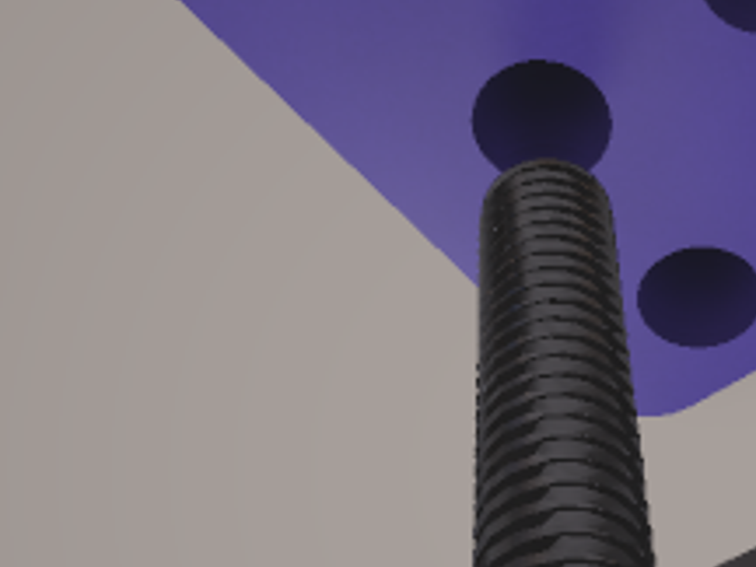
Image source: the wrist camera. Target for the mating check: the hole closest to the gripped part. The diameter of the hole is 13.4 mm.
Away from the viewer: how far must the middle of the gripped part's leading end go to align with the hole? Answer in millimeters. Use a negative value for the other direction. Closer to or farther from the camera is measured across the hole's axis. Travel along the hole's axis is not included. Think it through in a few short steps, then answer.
Leading end at (546, 214), hole at (541, 124)
Gap along the axis ≈ 13.9 mm
Pushed straight in, it lands at (553, 131)
Its miss has a component of 5.5 px away from the viewer
Scale that way ≈ 9.25 px/mm
Offset = 5.5 / 9.25 = 0.6 mm
Answer: -0.6
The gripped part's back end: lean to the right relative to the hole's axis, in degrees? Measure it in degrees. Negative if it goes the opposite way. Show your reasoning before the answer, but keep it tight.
Leading end at (546, 214)
30 mm back along its center line: (556, 427)
If it were straight, that would be at (524, 448)
The difference has a component of 29.5 px to the right
At about 13.84 px/mm, that's 29.5 / 13.84 = 2.1 mm
Its back end leans asin(2.1 / 30) = 4° that way, so its leading end points to the left
Answer: 4
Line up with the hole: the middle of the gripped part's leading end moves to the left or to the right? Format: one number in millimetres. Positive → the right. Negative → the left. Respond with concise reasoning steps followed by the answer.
Leading end at (546, 214), hole at (541, 124)
Gap along the axis ≈ 13.9 mm
Pushed straight in, it lands at (553, 131)
Its miss has a component of 12.6 px to the right
Scale that way ≈ 10.47 px/mm
Offset = 12.6 / 10.47 = 1.2 mm
Answer: -1.2
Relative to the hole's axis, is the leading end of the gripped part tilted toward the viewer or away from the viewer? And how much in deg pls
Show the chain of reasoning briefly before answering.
If it were straight, the gripped part would be seen about 34° from end-on
It's seen about 30° from end-on
Its back end leans 34 - 30 = 4° toward the viewer, so its leading end points away from the viewer
Answer: away, 4 degrees
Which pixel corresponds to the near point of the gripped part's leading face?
(551, 155)
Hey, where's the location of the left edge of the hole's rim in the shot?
(471, 116)
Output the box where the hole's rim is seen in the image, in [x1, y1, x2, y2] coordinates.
[471, 59, 611, 185]
